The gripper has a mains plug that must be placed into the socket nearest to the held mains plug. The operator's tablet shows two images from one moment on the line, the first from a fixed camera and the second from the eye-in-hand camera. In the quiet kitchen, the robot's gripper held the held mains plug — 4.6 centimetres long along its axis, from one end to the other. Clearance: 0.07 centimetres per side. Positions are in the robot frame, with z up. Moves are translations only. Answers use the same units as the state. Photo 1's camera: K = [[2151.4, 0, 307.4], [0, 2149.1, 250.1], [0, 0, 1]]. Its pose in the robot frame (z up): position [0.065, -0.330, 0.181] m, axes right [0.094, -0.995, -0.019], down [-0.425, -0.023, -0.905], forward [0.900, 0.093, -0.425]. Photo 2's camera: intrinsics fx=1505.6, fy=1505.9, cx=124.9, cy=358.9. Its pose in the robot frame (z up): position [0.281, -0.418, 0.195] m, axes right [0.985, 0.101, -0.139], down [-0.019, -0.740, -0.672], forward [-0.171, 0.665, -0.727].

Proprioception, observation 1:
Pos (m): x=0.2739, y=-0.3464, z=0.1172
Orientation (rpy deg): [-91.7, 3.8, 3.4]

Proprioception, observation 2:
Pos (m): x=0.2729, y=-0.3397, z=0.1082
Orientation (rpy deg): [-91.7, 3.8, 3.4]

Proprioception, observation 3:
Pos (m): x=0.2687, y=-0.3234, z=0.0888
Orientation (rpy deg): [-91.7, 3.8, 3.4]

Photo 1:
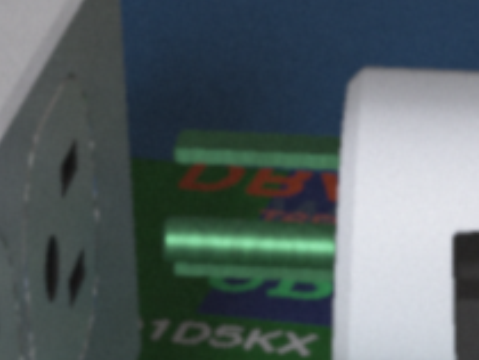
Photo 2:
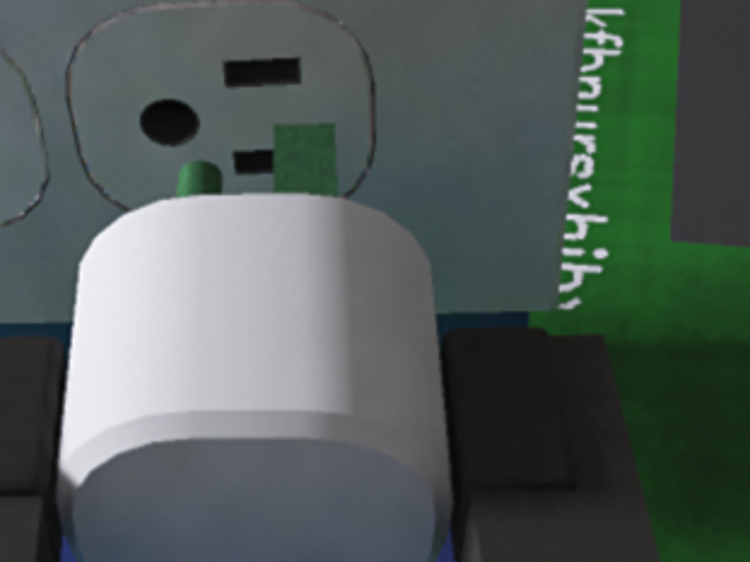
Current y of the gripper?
-0.3234

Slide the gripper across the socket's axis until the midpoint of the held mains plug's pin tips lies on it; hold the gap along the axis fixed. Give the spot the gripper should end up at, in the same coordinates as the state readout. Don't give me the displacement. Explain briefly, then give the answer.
Now at x=0.2687, y=-0.3234, z=0.0888
Move by x=-0.0044, y=0.0000, z=-0.0011
x: 0.2687 - 0.0044 = 0.2643
y: -0.3234 + 0.0000 = -0.3234
z: 0.0888 - 0.0011 = 0.0877
Answer: x=0.2643, y=-0.3234, z=0.0877

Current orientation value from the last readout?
[-91.7, 3.8, 3.4]

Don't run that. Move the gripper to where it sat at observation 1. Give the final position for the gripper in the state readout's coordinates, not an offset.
x=0.2739, y=-0.3464, z=0.1172
